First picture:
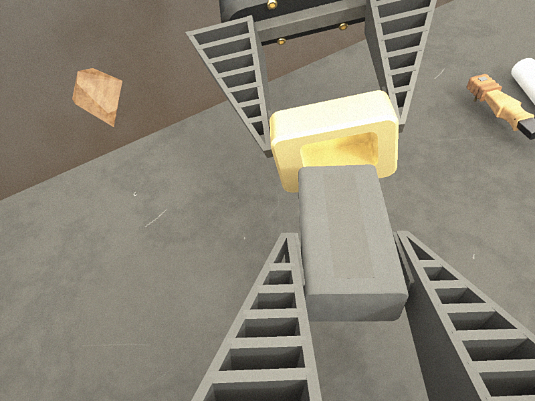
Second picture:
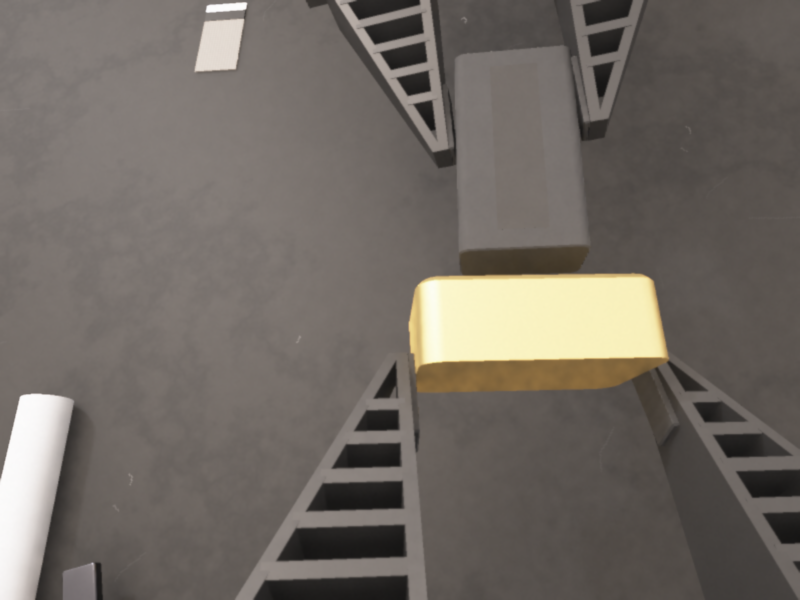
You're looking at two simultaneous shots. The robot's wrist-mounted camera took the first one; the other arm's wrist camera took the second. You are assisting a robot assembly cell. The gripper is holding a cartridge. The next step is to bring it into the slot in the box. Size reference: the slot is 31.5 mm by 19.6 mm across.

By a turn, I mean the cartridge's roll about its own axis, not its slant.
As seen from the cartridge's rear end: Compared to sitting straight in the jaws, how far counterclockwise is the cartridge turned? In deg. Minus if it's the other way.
6
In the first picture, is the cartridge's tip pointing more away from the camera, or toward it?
away
